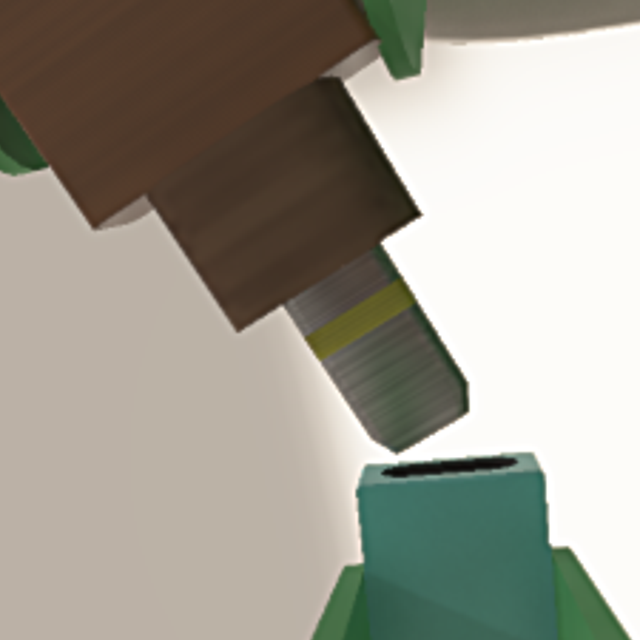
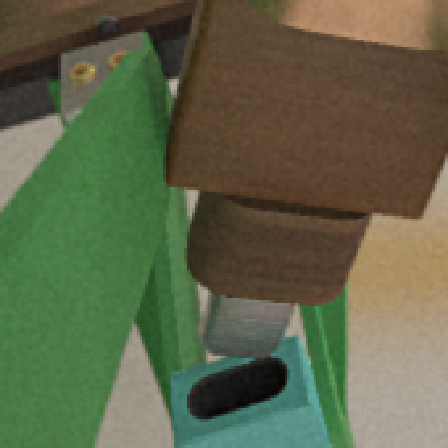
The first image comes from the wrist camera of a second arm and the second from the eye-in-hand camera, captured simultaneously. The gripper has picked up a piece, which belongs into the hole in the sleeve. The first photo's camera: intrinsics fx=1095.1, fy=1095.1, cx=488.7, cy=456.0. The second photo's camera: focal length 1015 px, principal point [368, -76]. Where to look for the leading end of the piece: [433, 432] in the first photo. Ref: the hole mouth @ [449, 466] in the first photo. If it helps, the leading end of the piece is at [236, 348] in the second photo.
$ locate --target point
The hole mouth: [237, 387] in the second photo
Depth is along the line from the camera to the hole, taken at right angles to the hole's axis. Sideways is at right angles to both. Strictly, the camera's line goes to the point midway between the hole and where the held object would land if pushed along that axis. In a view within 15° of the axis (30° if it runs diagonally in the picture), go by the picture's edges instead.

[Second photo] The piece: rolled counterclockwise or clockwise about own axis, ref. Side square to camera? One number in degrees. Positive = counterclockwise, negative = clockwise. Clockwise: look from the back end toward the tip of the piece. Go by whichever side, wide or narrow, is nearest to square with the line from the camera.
+15
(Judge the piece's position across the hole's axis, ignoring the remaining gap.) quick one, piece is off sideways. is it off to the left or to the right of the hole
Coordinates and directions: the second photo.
to the right
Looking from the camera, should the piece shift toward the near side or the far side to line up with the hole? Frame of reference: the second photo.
Near side
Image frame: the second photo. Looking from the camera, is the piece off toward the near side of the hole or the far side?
Far side
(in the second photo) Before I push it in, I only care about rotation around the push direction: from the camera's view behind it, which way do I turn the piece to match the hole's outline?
Counterclockwise
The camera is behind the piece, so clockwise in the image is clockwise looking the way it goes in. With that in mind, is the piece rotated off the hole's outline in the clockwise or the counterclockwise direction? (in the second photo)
It's rotated off in the clockwise direction.
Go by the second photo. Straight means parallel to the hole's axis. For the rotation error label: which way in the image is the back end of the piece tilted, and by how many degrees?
Right, 26°
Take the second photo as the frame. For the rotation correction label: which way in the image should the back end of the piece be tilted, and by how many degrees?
Left, 26°
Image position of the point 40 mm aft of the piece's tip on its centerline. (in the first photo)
[203, 72]
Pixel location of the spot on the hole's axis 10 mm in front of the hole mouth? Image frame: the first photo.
[441, 371]
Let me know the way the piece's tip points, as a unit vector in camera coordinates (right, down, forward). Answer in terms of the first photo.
[0.52, 0.83, 0.21]
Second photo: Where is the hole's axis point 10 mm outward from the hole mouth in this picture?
[218, 346]
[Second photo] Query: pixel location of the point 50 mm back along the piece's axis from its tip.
[330, 61]
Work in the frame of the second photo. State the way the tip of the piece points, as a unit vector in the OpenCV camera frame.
[-0.27, 0.84, 0.46]
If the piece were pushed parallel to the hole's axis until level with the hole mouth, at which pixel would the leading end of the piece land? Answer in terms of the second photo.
[244, 365]
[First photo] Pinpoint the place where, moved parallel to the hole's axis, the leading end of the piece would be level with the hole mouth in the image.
[437, 474]
